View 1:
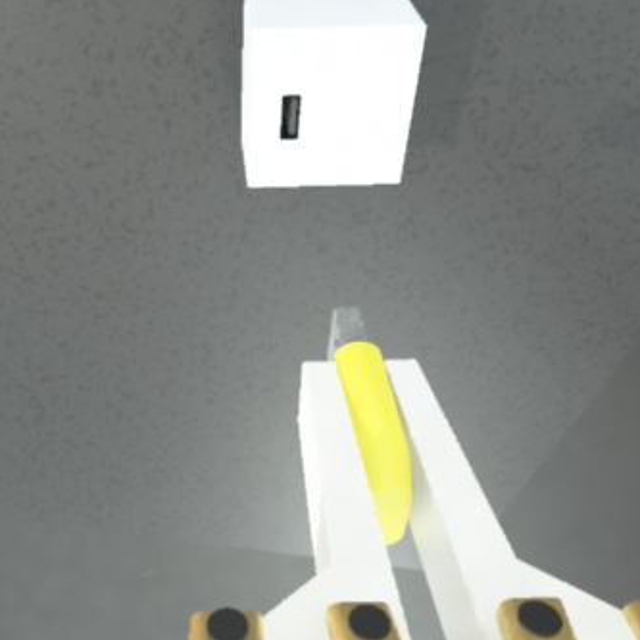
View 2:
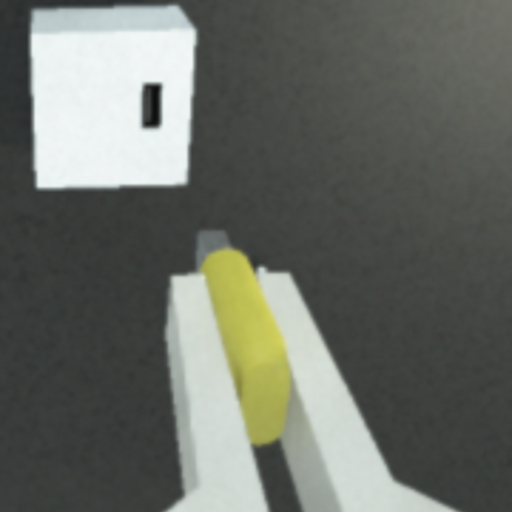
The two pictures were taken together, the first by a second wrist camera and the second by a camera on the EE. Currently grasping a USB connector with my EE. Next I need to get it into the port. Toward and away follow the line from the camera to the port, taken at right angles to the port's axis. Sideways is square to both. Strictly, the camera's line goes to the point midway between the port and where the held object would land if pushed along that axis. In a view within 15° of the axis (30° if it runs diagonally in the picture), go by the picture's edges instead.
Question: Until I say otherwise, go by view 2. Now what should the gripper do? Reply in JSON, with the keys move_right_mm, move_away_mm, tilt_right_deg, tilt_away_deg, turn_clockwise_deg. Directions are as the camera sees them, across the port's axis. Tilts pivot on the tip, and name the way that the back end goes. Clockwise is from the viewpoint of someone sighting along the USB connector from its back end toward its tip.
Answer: {"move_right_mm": 0.0, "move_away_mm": -0.1, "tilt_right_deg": 0, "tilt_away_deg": 0, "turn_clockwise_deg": 0}

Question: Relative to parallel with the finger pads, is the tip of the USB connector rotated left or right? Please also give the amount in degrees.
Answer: Left, 0.3°

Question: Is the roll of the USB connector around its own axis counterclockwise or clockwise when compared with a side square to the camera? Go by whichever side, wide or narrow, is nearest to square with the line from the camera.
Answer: Clockwise
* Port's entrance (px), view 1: [290, 117]
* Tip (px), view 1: [342, 333]
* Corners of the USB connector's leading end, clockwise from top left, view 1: [333, 307], [358, 306], [351, 357], [326, 358]
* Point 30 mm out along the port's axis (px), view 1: [303, 172]
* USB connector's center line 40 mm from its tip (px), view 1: [384, 510]
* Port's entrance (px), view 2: [151, 106]
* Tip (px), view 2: [208, 260]
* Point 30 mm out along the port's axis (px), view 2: [165, 144]
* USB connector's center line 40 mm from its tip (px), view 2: [261, 399]
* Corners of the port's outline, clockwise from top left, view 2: [143, 83], [161, 83], [159, 128], [141, 128]
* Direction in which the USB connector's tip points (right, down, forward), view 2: [-0.02, -0.49, 0.87]
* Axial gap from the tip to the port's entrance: 89.8 mm
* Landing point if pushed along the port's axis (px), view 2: [151, 106]
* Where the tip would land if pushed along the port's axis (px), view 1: [290, 117]
